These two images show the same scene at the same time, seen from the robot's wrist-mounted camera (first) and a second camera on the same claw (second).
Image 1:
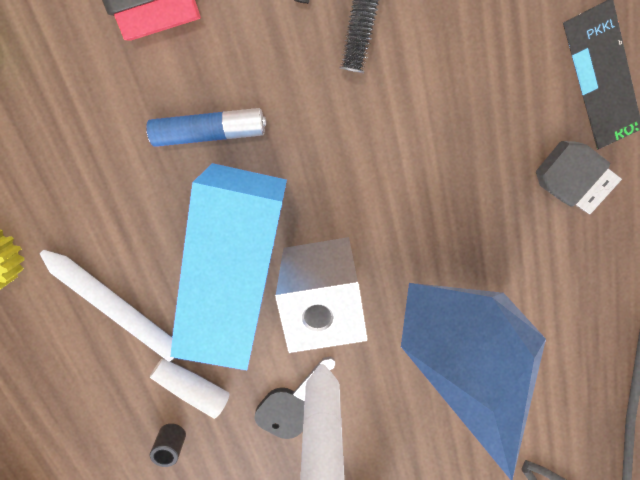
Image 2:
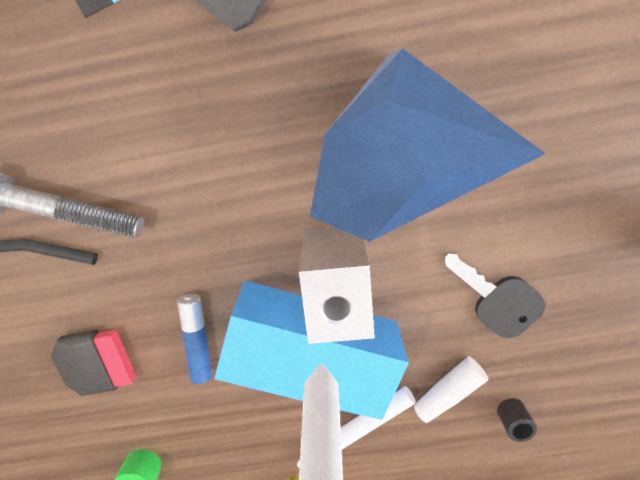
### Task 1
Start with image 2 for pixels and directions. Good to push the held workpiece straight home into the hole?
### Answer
Not yet. Shift the held workpiece 5.3 mm right and 1.6 mm away from the camera. Then push it straight in.
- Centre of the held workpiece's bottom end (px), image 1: (322,366)
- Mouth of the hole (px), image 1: (317,317)
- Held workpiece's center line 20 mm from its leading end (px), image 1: (322,419)
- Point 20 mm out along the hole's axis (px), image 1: (318,351)
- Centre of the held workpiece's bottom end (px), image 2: (321,367)
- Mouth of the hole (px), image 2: (336,310)
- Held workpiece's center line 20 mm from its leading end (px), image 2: (321,420)
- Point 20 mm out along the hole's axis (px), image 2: (338,342)
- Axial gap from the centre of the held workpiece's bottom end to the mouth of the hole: 35.0 mm
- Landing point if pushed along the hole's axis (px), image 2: (322,306)
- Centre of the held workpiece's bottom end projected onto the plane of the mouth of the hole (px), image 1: (320,305)
